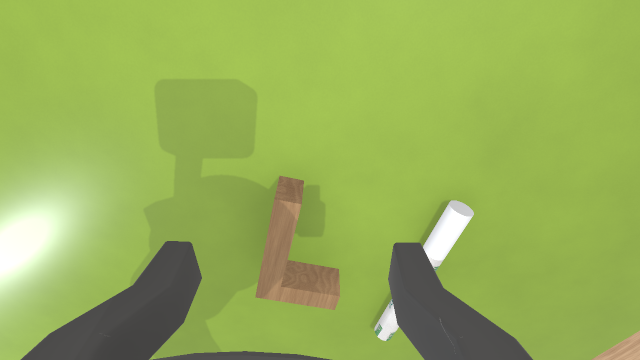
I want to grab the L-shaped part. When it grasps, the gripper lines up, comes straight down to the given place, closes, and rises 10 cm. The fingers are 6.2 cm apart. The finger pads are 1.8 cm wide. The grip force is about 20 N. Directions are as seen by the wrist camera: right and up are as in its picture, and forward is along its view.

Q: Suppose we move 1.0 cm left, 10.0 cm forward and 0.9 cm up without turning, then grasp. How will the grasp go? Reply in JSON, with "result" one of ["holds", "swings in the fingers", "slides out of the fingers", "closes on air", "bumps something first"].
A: {"result": "holds"}

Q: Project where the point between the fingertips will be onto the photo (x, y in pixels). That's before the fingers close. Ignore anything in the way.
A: (291, 206)

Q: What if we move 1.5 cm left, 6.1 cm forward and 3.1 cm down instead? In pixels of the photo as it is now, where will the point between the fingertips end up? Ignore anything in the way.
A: (273, 291)

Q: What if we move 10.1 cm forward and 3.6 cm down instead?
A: (306, 279)

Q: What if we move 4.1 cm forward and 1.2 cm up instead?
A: (300, 212)

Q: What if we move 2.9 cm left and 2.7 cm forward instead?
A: (225, 245)
